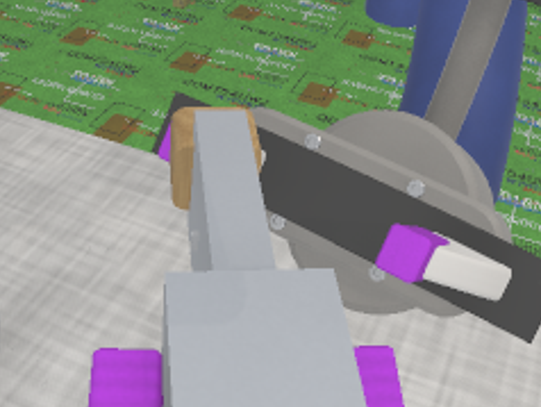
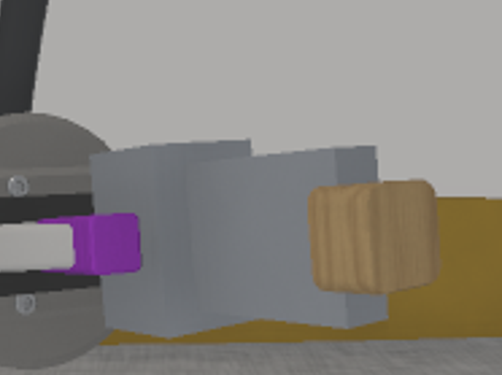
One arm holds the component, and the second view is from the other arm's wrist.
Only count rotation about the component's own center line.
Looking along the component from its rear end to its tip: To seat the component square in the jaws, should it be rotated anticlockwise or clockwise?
Anticlockwise
